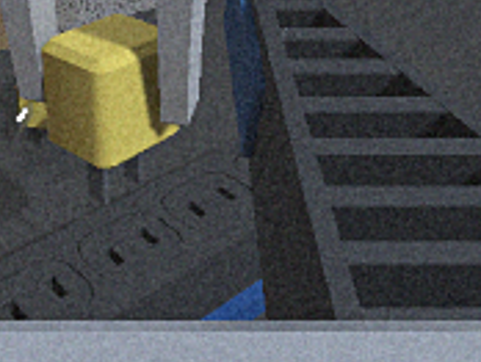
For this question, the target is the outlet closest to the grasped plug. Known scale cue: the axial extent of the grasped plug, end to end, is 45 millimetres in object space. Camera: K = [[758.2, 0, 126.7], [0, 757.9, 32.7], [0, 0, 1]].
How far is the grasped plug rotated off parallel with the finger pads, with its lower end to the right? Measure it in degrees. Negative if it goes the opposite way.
+2
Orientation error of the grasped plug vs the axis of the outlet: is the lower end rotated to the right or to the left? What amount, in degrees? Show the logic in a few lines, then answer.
Lower end at (116, 190)
30 mm back along its center line: (112, 89)
If it were straight, that would be at (116, 92)
The difference has a component of 4.1 px to the left
At about 3.98 px/mm, that's 4.1 / 3.98 = 1.0 mm
Its back end leans asin(1.0 / 30) = 2° that way, so its lower end points to the right
So: right, 2°
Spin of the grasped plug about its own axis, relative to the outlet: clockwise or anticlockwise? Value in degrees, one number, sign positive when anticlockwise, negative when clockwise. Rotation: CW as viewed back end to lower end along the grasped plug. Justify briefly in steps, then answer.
Across its lower end, its midline runs from (96, 201) to (134, 179)
Matched to the outlet, that would run from (94, 200) to (136, 180)
So it's rolled about 5° anticlockwise
So: +5
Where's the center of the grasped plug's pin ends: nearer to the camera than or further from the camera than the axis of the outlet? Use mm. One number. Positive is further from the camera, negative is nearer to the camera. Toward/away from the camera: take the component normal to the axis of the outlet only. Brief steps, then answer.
Lower end at (116, 190), outlet at (130, 244)
Gap along the axis ≈ 21.6 mm
Pushed straight in, it lands at (116, 252)
Its miss has a component of 7.9 px nearer to the camera
Scale that way ≈ 2.44 px/mm
Offset = 7.9 / 2.44 = 3.2 mm
So: -3.2
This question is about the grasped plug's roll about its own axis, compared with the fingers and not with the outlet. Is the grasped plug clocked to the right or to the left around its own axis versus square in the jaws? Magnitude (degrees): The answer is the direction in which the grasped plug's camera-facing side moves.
left, 28°
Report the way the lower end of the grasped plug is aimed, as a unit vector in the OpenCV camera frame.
[0.03, 0.92, 0.38]
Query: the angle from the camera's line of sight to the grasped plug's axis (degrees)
56°
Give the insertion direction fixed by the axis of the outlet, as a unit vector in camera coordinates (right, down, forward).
[-0.01, 0.90, 0.43]
